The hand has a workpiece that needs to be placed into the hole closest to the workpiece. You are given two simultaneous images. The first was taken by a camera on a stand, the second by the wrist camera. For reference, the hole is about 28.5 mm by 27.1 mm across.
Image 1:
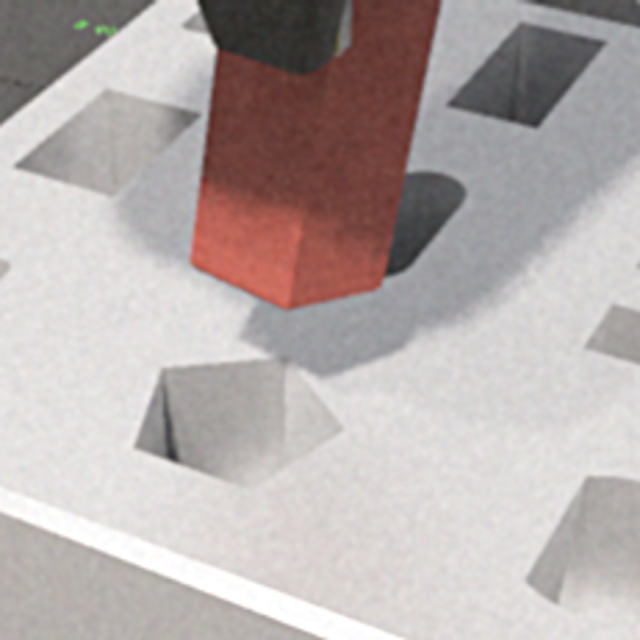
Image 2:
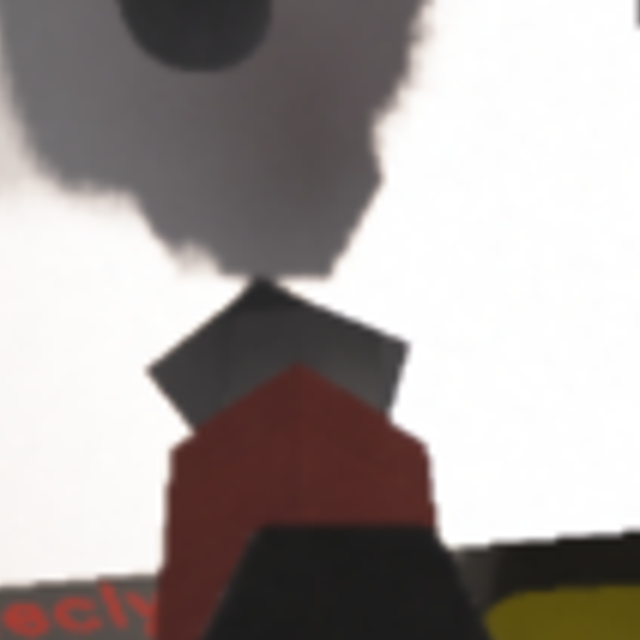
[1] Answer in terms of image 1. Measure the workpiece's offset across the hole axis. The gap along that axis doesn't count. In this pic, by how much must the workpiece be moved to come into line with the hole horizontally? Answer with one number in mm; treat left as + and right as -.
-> +6.3 mm
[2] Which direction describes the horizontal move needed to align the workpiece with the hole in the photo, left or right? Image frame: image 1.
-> Left
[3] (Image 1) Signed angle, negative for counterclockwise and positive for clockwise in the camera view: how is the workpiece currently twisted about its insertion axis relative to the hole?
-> 8.0°
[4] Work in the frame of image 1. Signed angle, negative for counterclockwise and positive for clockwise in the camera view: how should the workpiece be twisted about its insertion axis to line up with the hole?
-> -8.0°
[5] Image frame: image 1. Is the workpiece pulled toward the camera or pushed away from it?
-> pushed
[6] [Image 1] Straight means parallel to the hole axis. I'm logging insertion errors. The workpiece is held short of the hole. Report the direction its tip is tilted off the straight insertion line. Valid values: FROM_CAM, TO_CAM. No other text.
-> TO_CAM
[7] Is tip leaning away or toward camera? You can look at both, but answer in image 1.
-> toward
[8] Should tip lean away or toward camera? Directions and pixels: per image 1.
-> away
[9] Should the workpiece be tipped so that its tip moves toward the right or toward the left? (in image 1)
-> Its tip should move toward the right.
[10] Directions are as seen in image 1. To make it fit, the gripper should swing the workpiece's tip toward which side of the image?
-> Right
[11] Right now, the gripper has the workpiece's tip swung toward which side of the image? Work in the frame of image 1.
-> Left
